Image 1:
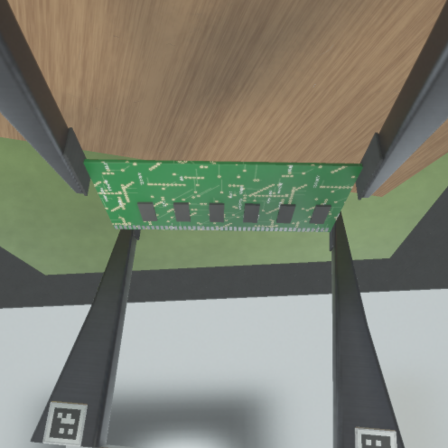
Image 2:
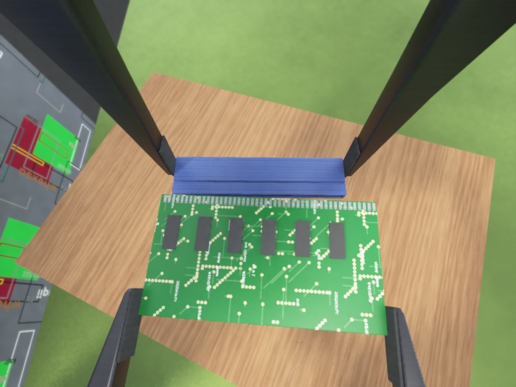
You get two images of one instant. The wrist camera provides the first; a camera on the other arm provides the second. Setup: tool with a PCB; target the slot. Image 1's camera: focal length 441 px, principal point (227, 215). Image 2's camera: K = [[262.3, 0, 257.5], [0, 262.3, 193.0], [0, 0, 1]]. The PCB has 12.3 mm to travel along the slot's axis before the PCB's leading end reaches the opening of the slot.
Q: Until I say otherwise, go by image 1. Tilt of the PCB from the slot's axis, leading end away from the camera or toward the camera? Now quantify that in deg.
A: 0°

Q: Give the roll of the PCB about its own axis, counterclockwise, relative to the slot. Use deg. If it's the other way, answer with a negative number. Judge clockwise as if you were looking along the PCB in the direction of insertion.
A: +4

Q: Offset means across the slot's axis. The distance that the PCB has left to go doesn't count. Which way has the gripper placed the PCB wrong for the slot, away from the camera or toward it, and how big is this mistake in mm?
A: Toward the camera, 33 mm.

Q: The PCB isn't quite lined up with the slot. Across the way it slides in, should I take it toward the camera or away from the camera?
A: away
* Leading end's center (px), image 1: (222, 229)
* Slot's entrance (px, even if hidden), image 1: (234, 180)
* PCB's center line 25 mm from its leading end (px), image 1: (223, 200)
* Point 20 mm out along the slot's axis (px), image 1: (233, 156)
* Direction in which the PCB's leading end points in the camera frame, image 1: [-0.02, 0.47, 0.88]
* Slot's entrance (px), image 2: (259, 196)
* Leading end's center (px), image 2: (265, 198)
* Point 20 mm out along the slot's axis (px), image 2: (258, 230)
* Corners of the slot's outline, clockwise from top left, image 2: (177, 194), (340, 195), (339, 197), (179, 196)
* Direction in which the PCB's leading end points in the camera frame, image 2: [0.06, -0.94, 0.33]
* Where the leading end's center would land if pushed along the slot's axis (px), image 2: (265, 172)
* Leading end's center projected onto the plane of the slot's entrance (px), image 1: (224, 240)

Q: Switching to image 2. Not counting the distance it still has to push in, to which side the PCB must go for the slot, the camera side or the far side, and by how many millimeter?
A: To the far side, 34 mm.

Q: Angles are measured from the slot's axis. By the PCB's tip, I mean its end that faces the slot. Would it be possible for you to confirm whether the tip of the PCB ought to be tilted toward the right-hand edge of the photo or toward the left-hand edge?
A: It ought to be tilted toward the left-hand edge.
